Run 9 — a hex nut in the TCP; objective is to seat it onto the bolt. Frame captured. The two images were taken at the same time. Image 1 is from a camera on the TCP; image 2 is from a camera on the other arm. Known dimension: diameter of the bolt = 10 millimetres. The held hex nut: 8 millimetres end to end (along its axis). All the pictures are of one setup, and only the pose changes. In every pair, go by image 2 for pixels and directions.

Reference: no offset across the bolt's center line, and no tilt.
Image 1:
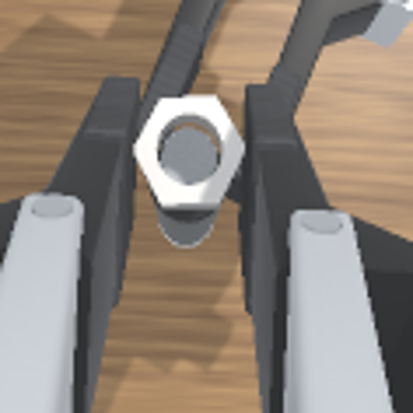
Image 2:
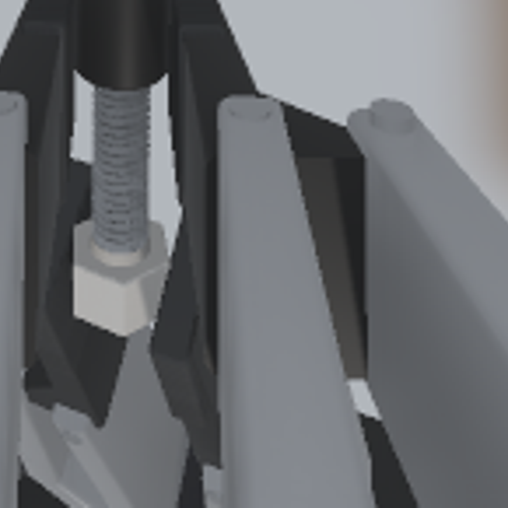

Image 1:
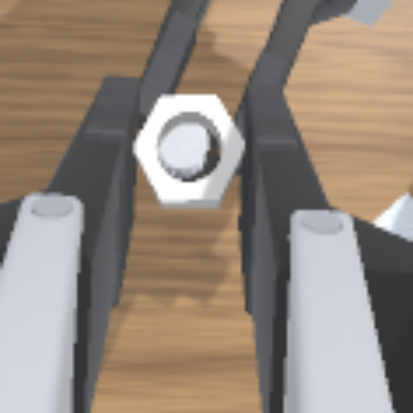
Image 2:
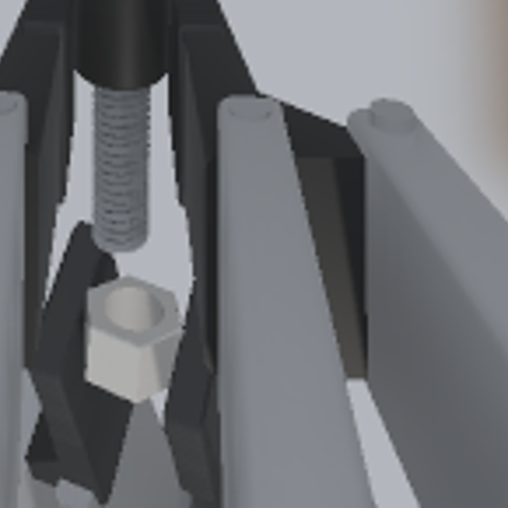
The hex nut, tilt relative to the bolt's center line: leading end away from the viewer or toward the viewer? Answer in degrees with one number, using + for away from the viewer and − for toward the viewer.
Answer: 6

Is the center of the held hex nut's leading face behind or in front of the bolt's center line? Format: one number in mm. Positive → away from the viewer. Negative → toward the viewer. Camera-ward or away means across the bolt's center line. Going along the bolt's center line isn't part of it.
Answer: 2.6
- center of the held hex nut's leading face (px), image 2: [133, 308]

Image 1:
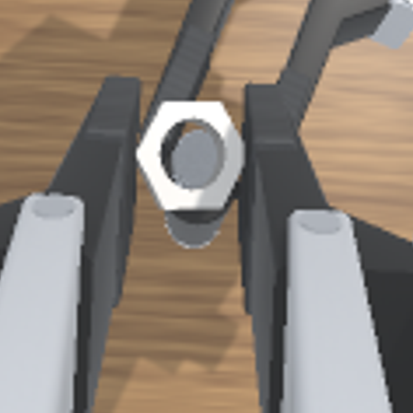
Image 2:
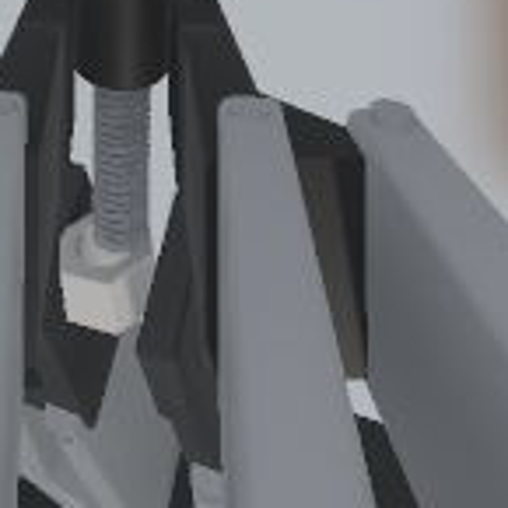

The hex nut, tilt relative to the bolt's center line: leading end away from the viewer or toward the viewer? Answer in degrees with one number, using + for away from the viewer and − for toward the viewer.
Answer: -2

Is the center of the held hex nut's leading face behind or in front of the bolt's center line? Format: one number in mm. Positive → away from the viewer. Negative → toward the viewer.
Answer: 0.7
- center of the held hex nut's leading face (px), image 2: [105, 242]

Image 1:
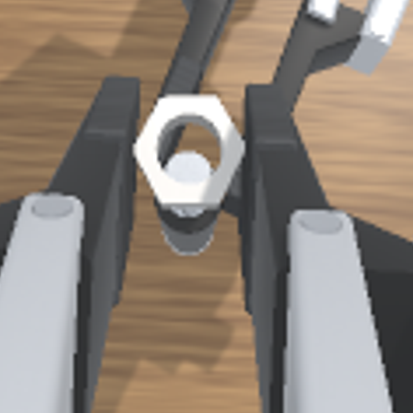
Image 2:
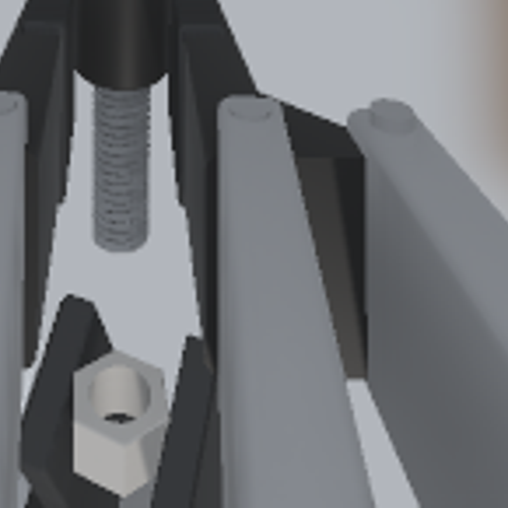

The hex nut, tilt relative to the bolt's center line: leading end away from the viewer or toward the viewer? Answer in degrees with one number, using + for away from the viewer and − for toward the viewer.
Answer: 0

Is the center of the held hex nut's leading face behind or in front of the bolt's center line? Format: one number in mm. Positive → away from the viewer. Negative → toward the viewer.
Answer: 0.0
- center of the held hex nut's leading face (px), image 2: [120, 393]

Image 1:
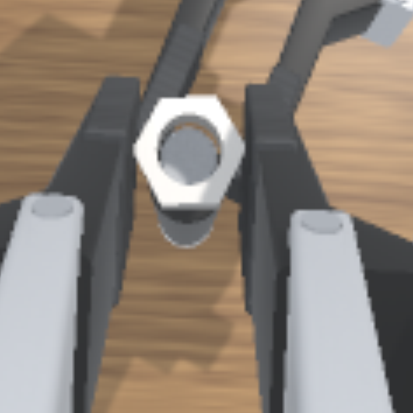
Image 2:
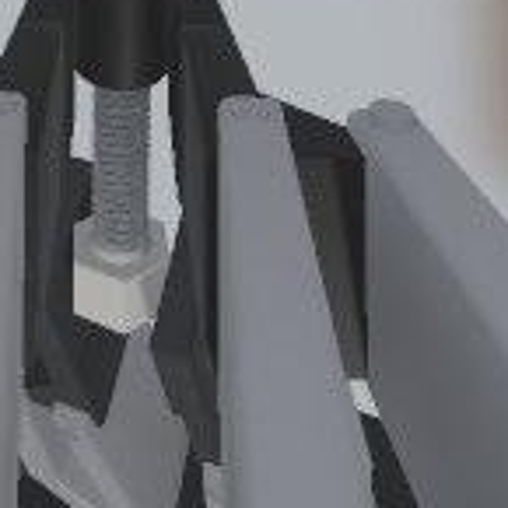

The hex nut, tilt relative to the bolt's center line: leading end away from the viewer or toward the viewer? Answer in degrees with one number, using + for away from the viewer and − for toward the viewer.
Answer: 0

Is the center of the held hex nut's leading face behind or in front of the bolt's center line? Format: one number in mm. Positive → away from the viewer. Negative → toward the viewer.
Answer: -0.1
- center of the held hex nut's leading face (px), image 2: [120, 240]
